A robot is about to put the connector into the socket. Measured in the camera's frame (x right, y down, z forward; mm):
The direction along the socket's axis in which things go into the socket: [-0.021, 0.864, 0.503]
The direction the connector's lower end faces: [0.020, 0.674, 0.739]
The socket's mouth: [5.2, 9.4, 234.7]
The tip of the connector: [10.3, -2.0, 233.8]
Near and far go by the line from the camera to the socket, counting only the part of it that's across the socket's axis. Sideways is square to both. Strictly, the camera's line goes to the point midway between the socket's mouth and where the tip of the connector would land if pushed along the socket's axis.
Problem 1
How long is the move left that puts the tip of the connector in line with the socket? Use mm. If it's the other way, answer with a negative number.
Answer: 4.6
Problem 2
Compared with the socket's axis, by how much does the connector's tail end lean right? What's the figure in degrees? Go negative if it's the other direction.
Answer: -1
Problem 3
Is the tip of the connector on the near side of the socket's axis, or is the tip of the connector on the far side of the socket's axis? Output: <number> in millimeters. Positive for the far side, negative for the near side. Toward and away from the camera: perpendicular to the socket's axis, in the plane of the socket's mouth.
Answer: 5.2
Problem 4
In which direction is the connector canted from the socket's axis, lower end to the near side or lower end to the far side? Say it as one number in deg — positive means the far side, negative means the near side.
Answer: 18
